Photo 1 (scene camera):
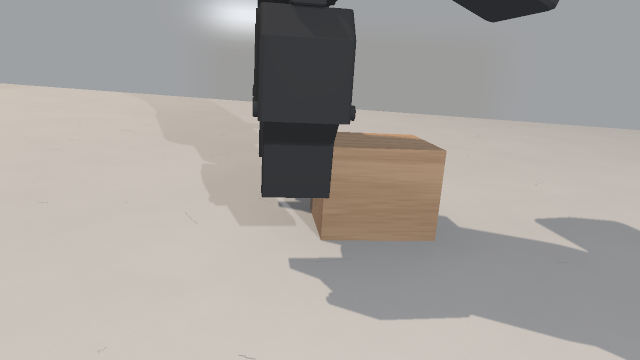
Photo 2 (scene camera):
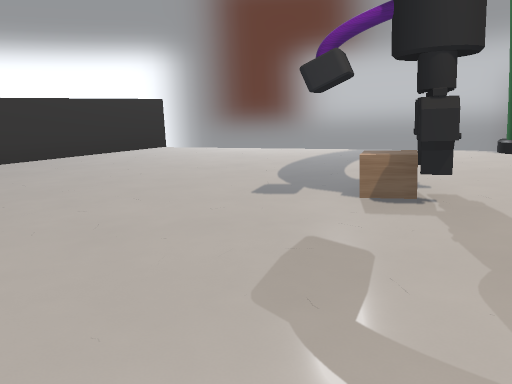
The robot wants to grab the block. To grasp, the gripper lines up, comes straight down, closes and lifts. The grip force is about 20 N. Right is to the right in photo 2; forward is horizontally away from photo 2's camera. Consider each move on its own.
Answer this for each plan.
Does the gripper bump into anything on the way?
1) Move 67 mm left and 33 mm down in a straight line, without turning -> Yes
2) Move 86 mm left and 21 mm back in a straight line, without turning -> Yes
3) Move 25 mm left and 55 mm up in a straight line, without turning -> No
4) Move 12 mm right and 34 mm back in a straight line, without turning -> No
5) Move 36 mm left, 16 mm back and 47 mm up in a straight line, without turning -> No
